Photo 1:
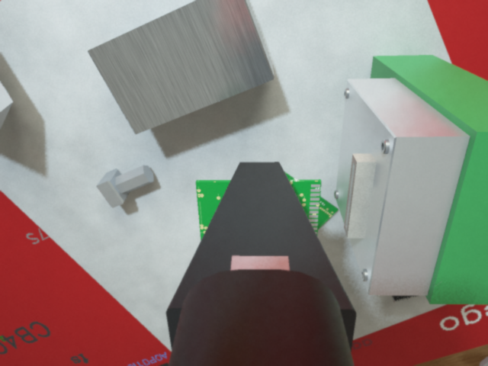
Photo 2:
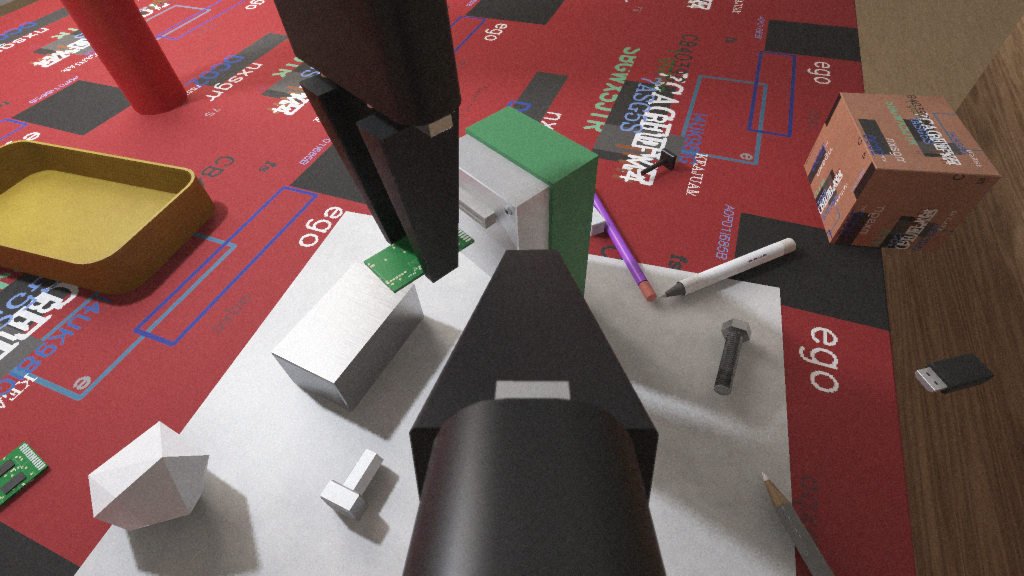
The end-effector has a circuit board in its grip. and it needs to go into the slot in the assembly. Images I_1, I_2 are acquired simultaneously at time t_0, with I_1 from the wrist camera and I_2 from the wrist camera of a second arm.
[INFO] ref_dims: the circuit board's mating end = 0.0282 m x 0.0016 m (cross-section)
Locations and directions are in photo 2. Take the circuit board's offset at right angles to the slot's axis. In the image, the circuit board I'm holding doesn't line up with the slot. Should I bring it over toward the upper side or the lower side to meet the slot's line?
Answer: upper
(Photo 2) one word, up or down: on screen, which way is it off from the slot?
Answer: down
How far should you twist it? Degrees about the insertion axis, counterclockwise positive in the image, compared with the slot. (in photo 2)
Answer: -1.7
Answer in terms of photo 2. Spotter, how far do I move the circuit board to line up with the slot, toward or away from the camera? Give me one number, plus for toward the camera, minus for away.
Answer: -4.0 mm
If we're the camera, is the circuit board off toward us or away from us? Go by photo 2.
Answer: toward us
